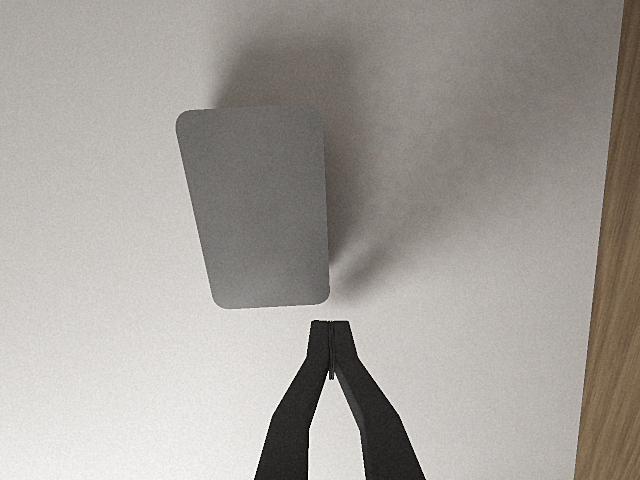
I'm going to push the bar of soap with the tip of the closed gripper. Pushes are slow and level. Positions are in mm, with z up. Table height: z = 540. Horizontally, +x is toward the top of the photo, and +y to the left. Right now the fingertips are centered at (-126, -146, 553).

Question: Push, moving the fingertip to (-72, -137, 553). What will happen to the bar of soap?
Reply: It slides, and turns counterclockwise by about 15° (seen from above).
